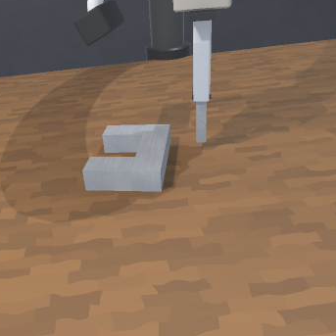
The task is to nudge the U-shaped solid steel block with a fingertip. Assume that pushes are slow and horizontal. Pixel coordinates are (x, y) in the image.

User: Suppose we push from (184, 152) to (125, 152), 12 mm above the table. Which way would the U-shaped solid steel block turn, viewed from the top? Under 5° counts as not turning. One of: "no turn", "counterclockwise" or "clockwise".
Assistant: no turn
